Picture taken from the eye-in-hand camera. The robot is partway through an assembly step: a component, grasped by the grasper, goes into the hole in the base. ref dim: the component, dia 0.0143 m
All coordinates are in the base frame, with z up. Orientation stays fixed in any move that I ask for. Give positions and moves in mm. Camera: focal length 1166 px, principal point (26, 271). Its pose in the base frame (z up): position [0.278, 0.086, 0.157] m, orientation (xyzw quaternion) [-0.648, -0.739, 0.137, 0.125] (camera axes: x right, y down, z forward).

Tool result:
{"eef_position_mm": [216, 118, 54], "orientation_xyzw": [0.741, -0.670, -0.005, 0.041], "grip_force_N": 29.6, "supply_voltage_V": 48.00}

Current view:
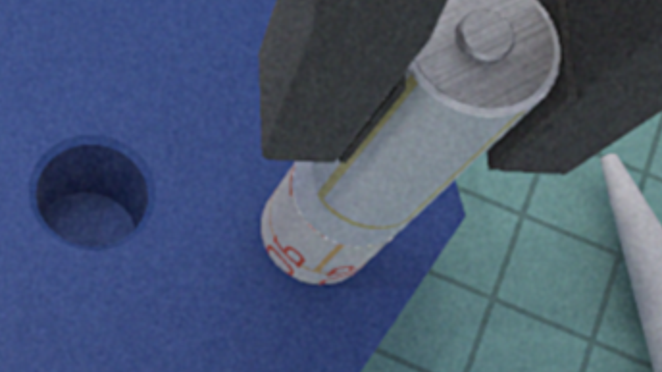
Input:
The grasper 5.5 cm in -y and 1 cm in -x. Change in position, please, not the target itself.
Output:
[-10, -55, 0]
